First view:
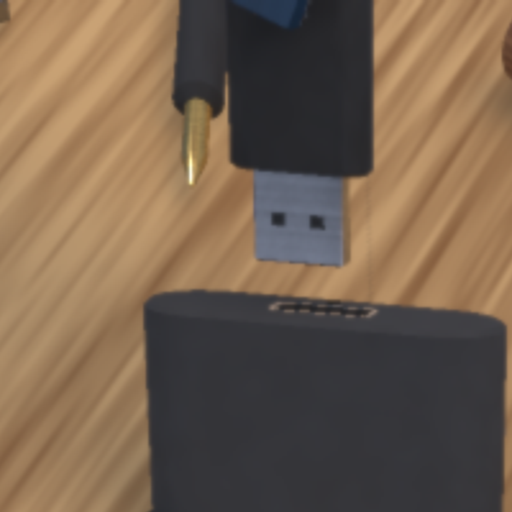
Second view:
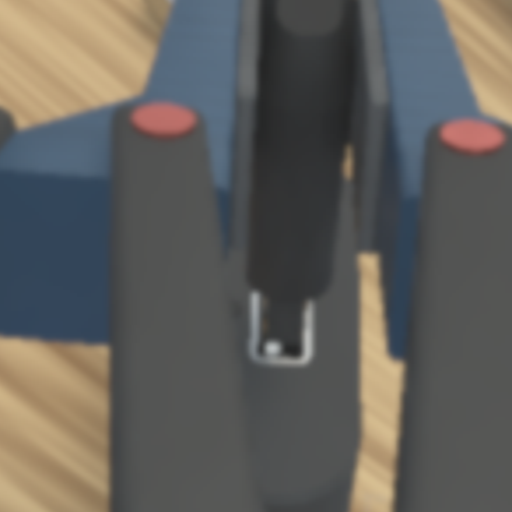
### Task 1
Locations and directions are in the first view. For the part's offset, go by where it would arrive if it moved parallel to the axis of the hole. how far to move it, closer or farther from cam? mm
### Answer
closer, 0.7 mm
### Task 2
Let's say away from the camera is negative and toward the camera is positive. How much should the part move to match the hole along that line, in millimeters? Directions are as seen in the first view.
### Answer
+0.7 mm
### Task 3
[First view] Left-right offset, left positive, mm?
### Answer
2.7 mm
